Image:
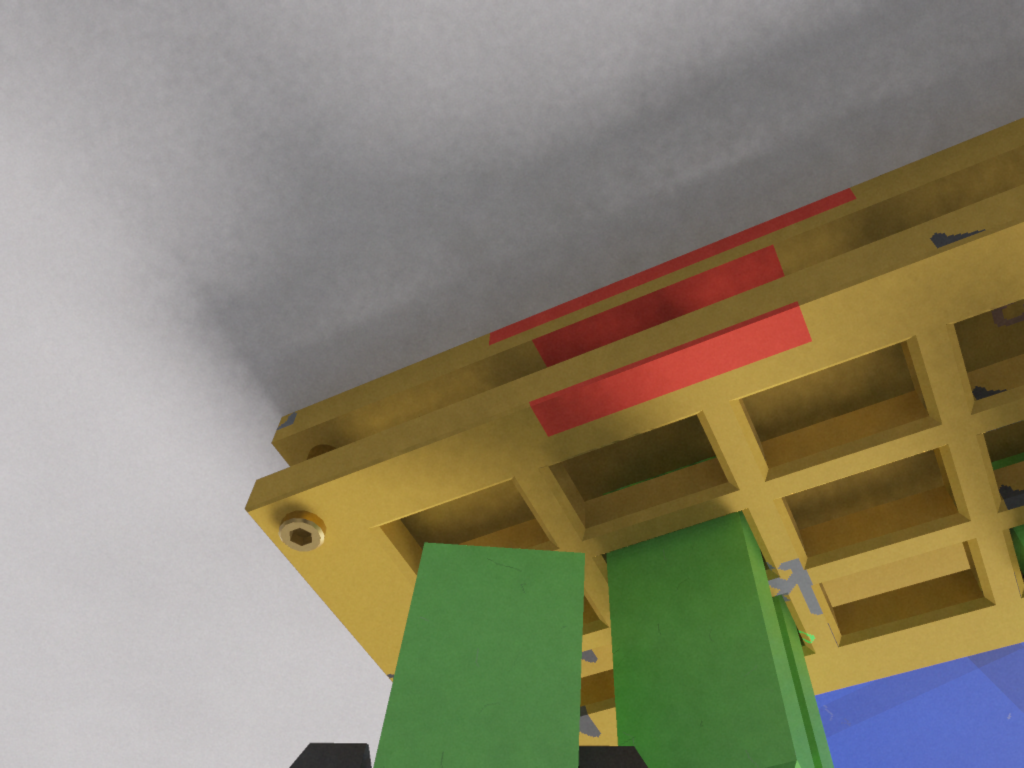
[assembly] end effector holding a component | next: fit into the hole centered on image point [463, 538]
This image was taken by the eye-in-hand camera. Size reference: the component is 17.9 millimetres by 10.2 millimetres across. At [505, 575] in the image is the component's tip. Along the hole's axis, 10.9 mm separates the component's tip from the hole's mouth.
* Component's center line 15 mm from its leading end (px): [491, 685]
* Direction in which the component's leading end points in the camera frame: [0.09, -0.57, 0.82]
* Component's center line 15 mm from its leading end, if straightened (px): [498, 684]
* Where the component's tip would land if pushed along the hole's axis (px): [509, 510]
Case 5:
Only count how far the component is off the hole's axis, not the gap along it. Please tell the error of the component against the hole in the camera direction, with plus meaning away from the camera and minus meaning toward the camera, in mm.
-5.5 mm
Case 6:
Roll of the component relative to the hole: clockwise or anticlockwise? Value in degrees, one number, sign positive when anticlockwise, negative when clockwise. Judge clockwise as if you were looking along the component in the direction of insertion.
-27
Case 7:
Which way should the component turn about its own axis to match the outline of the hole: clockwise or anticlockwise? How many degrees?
27 degrees anticlockwise
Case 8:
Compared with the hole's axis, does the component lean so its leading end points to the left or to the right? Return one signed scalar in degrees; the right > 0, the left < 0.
3
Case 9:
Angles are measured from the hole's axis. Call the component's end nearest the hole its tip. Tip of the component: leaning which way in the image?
Right
